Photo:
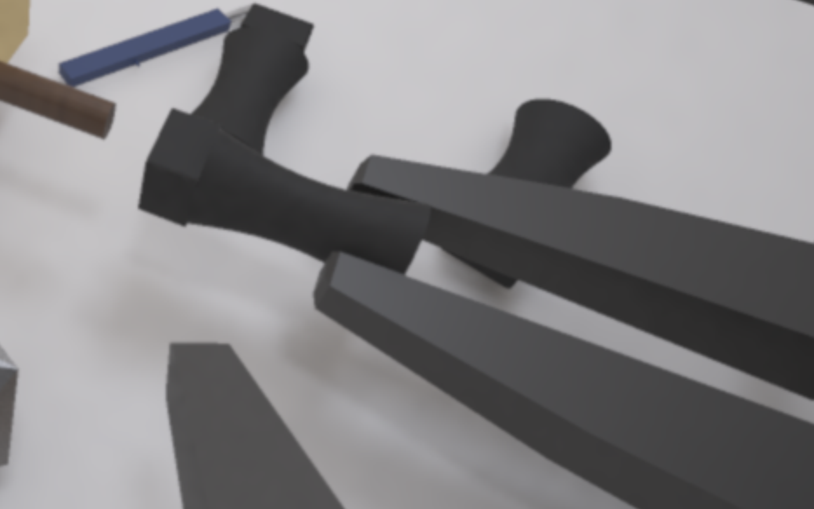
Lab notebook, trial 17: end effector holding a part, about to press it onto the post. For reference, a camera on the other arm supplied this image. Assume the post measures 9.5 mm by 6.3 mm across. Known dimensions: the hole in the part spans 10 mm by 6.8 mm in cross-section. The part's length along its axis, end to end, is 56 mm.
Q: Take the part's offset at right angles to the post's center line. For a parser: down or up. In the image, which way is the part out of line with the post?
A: down

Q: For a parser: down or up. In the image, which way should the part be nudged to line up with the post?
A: up

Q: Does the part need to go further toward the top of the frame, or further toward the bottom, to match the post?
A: Further toward the top

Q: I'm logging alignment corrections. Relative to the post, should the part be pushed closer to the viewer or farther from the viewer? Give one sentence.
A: It should be pushed closer to the viewer.
